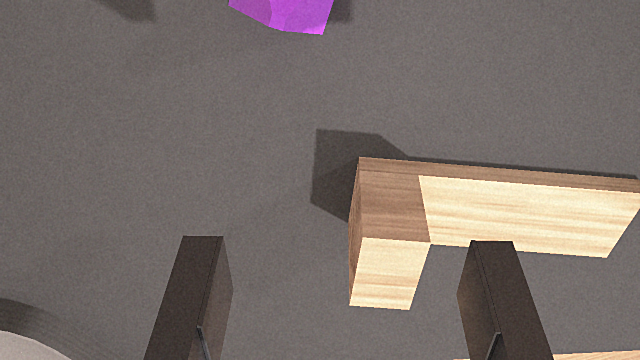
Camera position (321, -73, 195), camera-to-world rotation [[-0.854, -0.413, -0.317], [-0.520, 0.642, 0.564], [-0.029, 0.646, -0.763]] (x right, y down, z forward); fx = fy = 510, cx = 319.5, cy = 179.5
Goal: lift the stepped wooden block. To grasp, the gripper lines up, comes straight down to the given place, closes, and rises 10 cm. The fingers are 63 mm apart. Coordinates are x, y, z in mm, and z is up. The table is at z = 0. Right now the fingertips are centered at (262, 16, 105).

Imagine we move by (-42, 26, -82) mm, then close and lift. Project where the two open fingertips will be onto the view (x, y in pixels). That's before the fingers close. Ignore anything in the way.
(320, 188) and (461, 190)

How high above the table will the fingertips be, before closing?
23 mm

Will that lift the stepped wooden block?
Yes.

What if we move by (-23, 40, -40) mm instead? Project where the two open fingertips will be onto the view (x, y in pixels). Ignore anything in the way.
(256, 263) and (419, 266)

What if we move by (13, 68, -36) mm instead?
(141, 278) and (302, 280)

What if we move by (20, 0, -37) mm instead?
(189, 150) and (391, 152)

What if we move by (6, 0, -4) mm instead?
(211, 246) and (443, 250)
